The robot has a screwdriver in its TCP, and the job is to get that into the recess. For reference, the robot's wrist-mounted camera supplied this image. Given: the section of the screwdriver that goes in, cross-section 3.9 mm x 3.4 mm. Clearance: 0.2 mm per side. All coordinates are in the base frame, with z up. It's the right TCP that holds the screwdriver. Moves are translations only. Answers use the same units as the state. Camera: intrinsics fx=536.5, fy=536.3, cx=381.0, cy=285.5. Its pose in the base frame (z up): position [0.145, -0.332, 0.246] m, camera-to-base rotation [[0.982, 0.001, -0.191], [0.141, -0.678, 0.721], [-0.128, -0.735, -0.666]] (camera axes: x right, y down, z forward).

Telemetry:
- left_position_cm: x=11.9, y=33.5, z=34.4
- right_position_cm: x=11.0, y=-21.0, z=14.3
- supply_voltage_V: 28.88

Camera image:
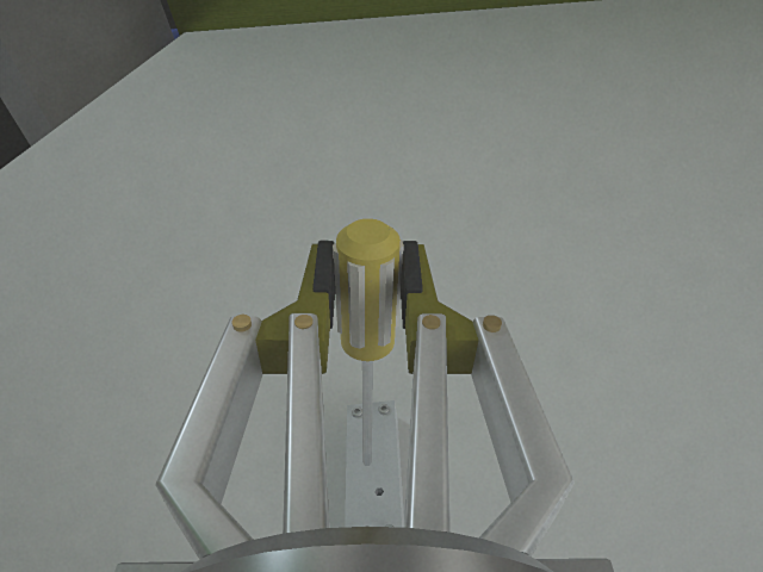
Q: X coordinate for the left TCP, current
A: 11.9 cm
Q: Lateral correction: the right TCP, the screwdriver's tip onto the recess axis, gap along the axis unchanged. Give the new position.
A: x=11.3, y=-21.3, z=14.3
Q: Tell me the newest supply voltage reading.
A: 28.88 V
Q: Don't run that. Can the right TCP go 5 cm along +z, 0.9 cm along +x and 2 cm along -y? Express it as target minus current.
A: x=0.9, y=-2.0, z=5.0
